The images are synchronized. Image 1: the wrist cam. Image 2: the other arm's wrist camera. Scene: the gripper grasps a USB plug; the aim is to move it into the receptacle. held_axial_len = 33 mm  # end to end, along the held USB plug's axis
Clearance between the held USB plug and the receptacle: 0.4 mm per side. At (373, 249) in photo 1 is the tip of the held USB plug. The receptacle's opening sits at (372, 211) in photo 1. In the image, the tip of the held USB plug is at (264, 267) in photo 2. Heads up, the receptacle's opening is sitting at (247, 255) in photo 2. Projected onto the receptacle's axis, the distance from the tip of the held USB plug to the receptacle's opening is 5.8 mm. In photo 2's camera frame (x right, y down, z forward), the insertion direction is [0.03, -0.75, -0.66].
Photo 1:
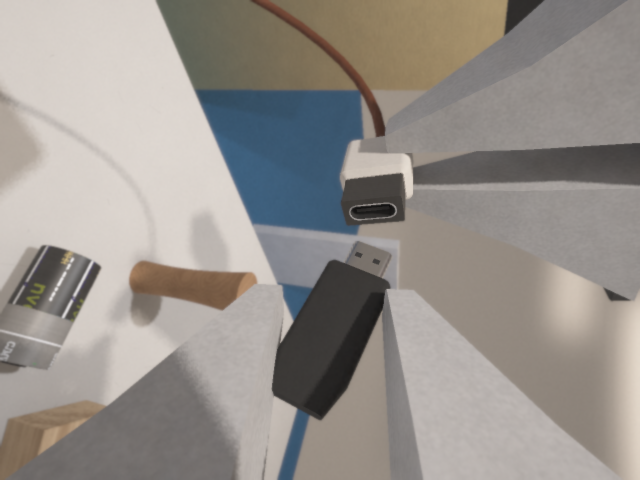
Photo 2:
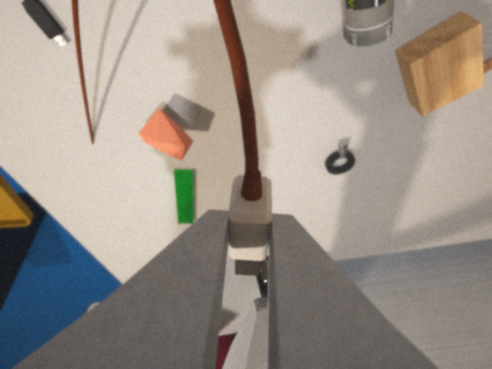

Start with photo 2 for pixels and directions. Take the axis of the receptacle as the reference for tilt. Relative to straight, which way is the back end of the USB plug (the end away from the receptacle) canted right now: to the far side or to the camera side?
Far side

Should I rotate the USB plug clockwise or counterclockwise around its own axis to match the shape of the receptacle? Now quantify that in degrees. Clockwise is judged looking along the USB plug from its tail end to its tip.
counterclockwise, 16.8°

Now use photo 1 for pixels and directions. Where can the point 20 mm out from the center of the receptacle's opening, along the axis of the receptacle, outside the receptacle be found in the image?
(362, 286)

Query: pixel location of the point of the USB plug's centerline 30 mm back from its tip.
(302, 388)

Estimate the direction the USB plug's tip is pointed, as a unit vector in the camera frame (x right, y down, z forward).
[0.45, -0.72, 0.53]

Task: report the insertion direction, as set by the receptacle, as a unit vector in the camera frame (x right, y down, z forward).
[0.18, -0.67, 0.72]

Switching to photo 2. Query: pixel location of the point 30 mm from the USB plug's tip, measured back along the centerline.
(265, 287)

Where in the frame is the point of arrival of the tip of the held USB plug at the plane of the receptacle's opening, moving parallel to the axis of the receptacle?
(265, 256)

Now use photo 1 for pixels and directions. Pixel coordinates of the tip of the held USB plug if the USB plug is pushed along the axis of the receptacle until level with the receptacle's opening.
(375, 230)
